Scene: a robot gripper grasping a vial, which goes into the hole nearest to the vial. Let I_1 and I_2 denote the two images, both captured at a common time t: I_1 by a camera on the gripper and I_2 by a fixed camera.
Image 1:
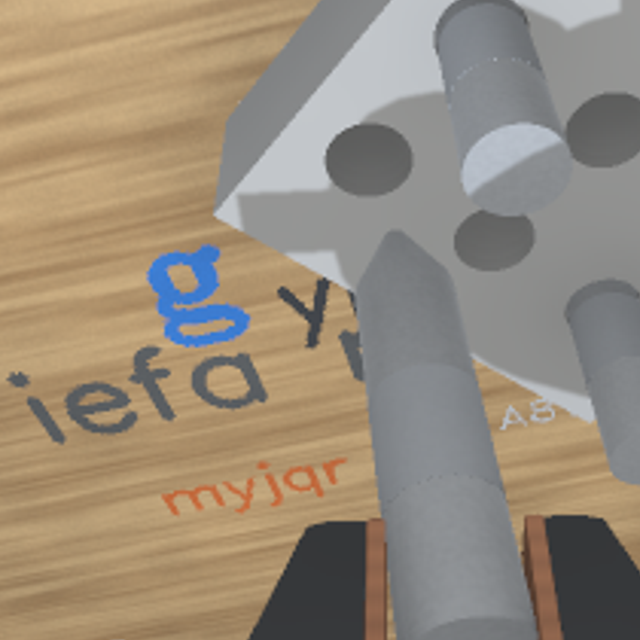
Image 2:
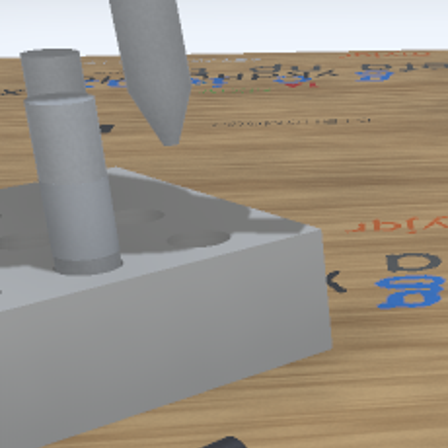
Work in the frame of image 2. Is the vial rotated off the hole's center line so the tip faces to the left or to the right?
right

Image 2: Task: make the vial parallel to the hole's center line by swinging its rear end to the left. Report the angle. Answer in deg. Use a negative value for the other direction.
-3
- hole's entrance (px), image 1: [369, 161]
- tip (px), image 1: [394, 238]
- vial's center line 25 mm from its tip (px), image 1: [421, 384]
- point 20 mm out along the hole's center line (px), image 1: [374, 250]
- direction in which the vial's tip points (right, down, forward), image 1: [-0.12, -0.63, 0.76]
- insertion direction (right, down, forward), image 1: [-0.06, -0.64, 0.77]
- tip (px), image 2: [171, 144]
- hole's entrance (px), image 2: [198, 238]
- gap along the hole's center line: 19.0 mm
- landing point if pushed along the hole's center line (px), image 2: [184, 239]
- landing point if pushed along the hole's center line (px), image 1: [387, 154]

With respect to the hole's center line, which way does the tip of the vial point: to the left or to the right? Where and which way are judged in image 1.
left

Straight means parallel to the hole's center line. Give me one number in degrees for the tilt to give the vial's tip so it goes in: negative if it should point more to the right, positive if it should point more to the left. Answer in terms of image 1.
-3°

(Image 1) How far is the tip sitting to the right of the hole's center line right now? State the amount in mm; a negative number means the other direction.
+2.6

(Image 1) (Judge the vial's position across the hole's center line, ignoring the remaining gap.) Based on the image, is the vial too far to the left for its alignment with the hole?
No
